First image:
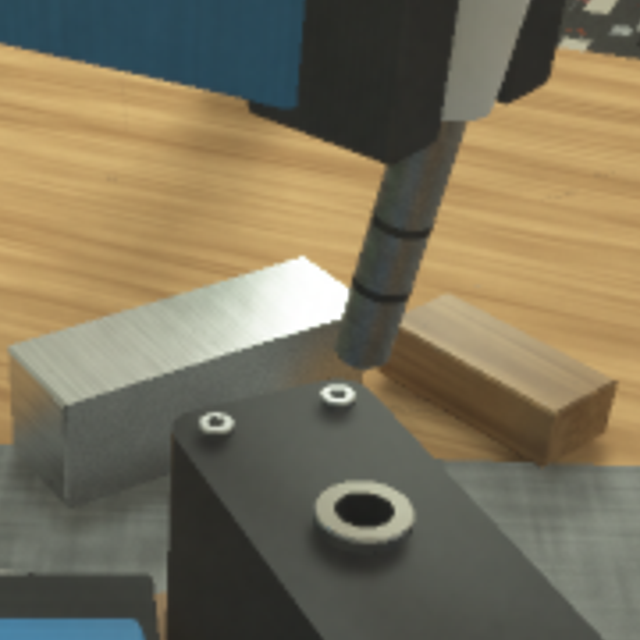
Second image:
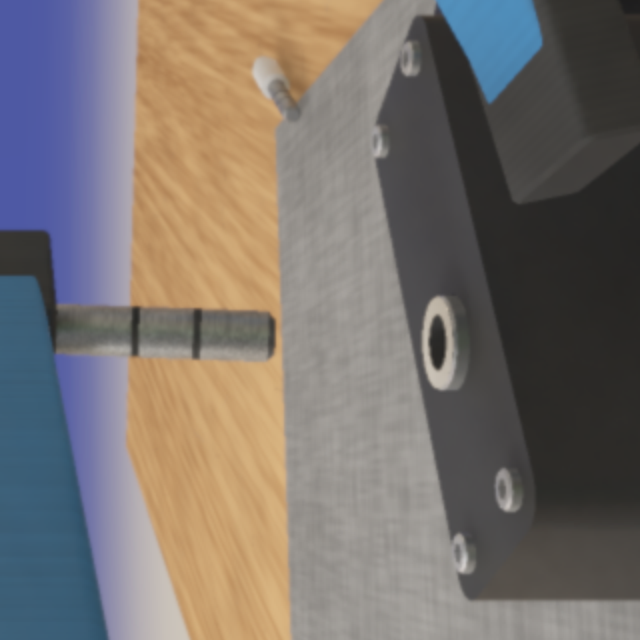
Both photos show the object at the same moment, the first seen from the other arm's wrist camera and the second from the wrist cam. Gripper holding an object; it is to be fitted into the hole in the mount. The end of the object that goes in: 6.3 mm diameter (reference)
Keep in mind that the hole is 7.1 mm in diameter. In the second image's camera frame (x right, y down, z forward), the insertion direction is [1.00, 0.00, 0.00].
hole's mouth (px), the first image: x=364, y=509
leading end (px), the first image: x=359, y=357
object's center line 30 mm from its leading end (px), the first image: x=441, y=95
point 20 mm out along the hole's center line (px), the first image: x=384, y=363
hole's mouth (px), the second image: x=437, y=342
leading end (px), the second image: x=274, y=336
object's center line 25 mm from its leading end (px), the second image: x=72, y=329
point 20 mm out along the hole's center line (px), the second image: x=277, y=342
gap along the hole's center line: 21.0 mm
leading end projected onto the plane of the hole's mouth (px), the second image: x=445, y=336
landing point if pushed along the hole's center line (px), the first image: x=339, y=511
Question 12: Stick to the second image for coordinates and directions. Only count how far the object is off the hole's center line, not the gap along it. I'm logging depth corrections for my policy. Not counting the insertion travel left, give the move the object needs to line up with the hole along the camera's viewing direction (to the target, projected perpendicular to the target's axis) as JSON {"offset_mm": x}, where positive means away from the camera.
{"offset_mm": 2.9}
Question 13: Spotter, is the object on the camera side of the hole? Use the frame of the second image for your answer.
Yes
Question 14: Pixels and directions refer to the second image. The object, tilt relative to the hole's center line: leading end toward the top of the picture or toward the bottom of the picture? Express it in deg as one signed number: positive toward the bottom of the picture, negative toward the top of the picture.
2.1
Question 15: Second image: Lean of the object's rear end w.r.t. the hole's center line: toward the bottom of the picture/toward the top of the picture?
up
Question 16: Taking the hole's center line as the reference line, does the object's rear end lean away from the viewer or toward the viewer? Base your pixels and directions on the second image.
away
